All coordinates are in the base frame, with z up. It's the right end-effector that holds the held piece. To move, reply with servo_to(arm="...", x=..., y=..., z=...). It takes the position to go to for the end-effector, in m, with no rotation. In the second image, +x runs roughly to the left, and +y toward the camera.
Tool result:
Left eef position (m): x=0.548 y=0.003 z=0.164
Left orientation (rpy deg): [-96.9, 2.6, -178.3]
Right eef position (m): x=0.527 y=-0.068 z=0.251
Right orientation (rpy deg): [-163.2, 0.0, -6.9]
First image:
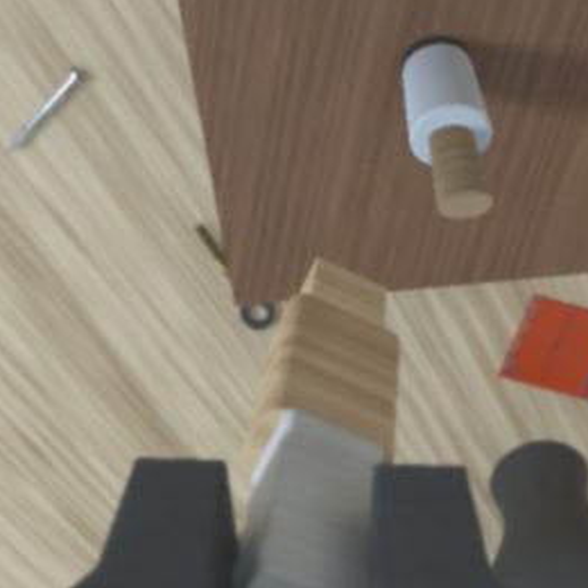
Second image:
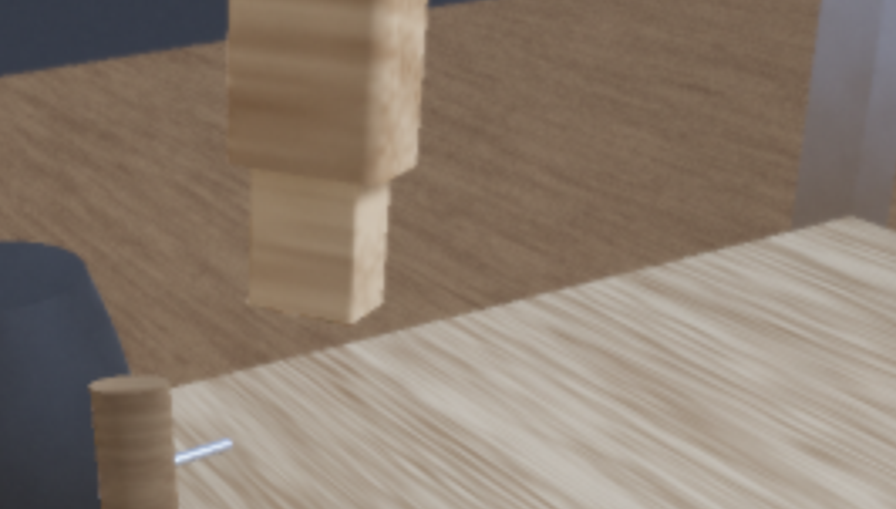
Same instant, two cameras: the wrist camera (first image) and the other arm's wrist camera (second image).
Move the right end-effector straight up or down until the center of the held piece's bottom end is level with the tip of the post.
servo_to(arm="right", x=0.527, y=-0.068, z=0.248)
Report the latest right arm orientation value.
[-163.2, 0.0, -6.9]
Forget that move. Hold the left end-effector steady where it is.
servo_to(arm="left", x=0.548, y=0.003, z=0.164)
